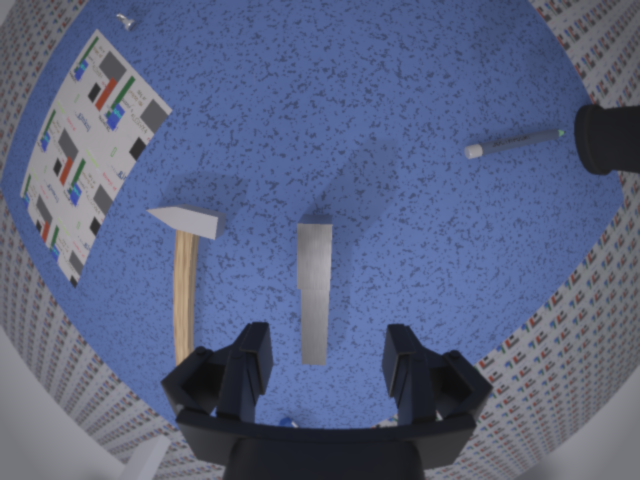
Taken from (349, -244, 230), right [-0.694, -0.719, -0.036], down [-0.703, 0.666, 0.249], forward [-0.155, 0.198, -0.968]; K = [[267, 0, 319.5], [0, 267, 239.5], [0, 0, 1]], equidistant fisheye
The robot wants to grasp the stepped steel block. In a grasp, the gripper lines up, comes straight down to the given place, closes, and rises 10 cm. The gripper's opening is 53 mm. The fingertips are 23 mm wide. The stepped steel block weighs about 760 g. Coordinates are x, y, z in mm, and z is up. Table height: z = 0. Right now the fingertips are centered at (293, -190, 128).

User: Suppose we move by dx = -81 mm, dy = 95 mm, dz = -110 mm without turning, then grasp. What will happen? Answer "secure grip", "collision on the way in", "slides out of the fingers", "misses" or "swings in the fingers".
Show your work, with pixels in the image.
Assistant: Open fingertips: (290, 375) and (340, 376)
Their height above the table: 19 mm
Way in: clear.
Between the pads: nothing. They close 103 mm to the side of it.
Answer: misses

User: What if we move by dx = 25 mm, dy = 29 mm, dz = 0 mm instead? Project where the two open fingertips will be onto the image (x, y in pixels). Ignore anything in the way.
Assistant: (199, 340) and (302, 349)

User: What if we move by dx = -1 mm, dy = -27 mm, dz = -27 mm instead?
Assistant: (316, 289) and (414, 288)
